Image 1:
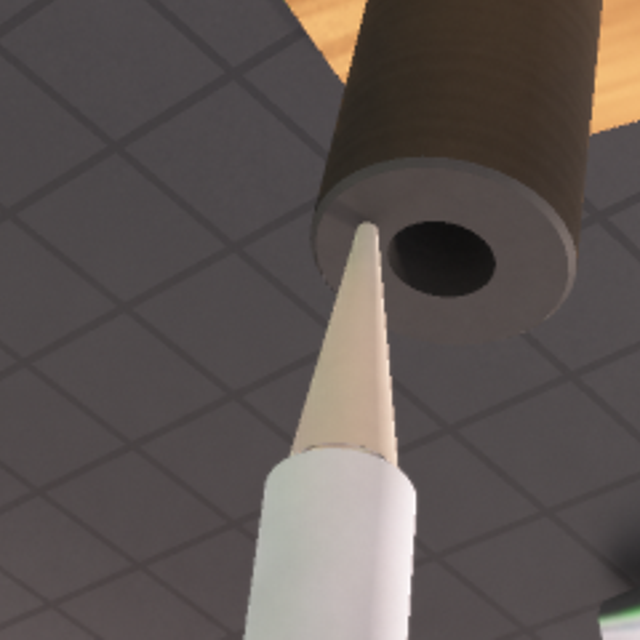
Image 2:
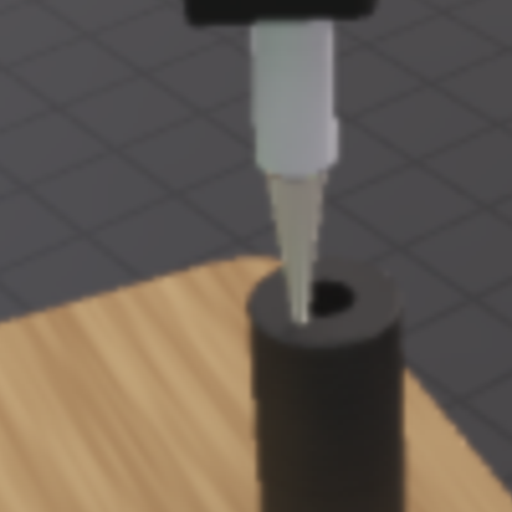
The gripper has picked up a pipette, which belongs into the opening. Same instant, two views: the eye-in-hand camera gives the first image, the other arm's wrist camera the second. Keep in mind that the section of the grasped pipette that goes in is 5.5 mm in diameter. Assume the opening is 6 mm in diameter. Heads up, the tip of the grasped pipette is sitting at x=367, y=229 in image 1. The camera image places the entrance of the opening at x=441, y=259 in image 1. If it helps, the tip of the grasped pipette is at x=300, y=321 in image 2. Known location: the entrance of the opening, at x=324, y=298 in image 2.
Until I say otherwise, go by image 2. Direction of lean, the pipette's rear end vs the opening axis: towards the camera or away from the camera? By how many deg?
Away, 5°
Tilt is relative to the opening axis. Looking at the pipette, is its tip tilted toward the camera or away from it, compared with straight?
toward
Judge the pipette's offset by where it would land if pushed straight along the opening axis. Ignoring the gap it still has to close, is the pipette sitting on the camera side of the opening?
Yes
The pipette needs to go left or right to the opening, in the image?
Right
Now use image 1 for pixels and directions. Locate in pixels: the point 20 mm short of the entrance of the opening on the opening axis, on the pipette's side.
x=387, y=571
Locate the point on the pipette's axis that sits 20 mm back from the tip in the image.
x=335, y=544
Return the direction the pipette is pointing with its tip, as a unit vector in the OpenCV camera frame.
[0.08, -0.64, 0.76]
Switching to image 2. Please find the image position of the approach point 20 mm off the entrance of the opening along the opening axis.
x=315, y=118
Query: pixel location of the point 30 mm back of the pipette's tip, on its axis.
x=291, y=31
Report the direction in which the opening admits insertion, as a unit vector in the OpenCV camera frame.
[0.05, 0.88, 0.47]
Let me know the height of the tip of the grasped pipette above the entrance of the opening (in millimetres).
0.2 mm
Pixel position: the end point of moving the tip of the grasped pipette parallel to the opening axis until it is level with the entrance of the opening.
x=300, y=322
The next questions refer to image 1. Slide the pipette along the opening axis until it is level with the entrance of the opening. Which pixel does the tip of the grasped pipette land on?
x=368, y=227
